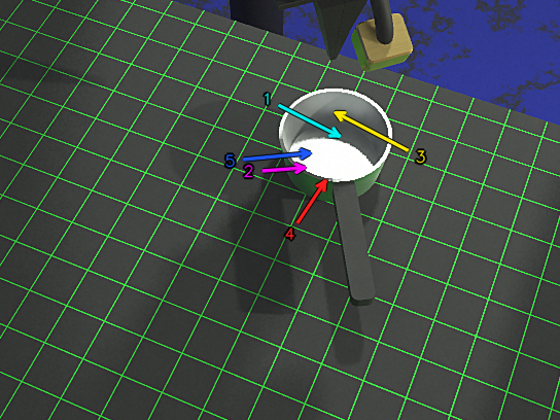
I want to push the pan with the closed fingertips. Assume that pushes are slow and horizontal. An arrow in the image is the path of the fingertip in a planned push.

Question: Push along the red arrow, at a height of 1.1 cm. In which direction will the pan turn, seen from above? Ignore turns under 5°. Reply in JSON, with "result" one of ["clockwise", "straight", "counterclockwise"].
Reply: {"result": "straight"}
